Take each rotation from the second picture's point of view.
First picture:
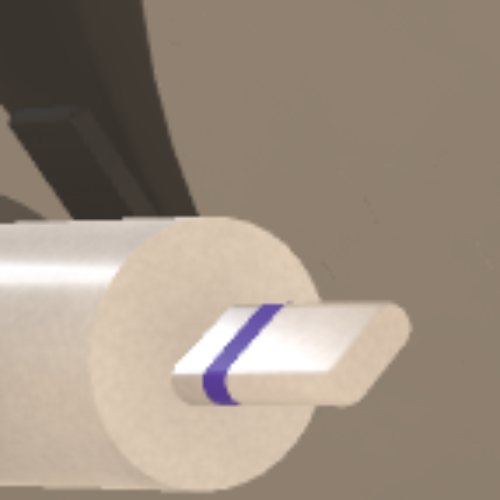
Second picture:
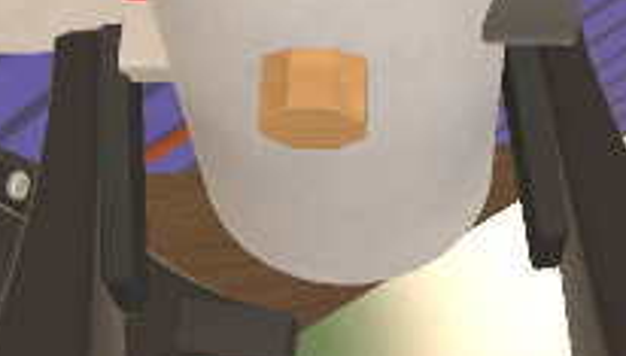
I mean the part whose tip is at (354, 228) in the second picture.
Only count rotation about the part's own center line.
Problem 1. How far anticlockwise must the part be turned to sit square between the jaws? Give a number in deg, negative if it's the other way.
8
